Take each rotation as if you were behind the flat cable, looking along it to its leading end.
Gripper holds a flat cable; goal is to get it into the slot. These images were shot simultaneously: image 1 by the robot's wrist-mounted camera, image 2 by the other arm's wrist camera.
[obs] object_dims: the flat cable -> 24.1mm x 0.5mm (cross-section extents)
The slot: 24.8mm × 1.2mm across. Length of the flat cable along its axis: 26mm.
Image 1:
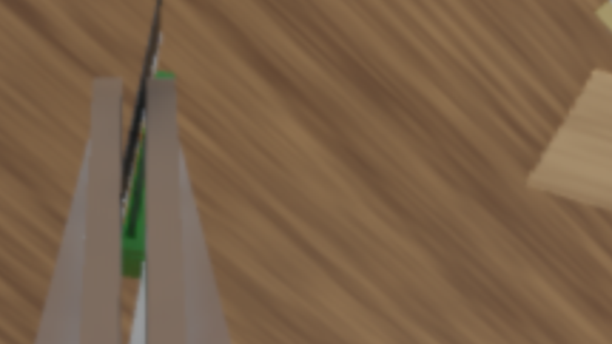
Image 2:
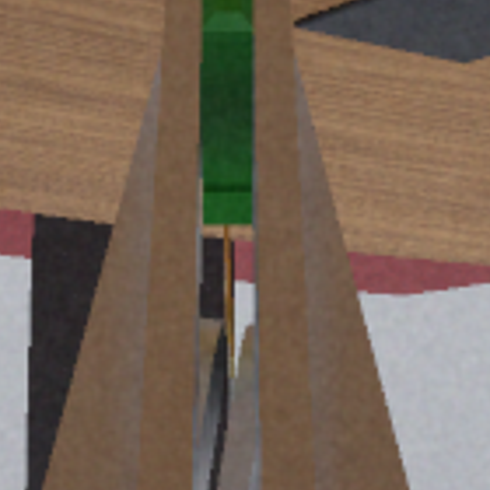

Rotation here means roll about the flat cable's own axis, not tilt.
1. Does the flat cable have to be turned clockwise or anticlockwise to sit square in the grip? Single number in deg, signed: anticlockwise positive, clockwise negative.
11.4
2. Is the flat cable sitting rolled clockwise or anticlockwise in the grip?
clockwise
